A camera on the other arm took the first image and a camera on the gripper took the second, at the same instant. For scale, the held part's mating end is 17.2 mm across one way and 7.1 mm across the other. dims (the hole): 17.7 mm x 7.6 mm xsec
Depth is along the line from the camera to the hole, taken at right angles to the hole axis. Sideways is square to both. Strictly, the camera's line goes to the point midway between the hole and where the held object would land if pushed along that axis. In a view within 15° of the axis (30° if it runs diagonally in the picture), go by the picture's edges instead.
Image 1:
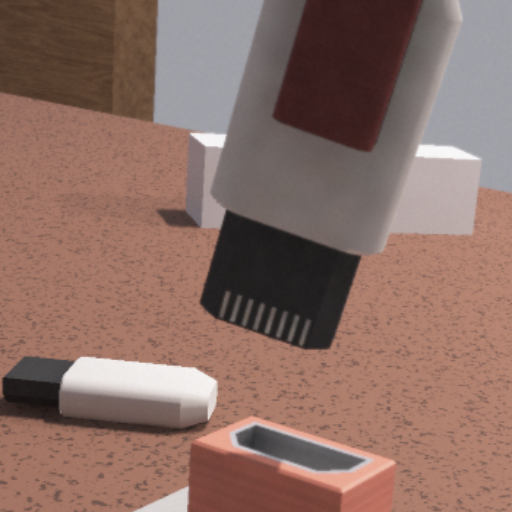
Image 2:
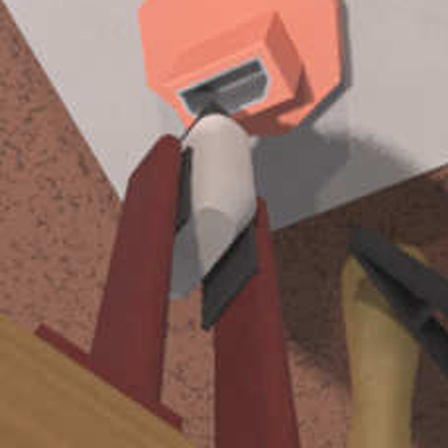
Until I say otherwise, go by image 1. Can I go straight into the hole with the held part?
Not yet. Tilt the held part's tail end 12 degrees left and 5 degrees farther from the camera, pivoting on its tip. Turn it 25 degrees clockwise, as seen from its tail end. Move the held part 4.8 mm right and 0.6 mm closer to the camera. Then guide it straight in.
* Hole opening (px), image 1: (293, 450)
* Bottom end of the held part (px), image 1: (265, 325)
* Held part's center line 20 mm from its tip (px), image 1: (311, 176)
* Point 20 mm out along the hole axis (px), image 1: (305, 301)
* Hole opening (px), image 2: (227, 92)
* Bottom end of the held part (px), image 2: (198, 145)
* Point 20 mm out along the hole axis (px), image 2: (209, 135)
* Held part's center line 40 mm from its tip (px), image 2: (194, 227)
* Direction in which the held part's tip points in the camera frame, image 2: [-0.05, -0.18, 0.98]
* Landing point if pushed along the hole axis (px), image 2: (213, 109)
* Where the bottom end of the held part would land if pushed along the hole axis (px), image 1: (256, 445)
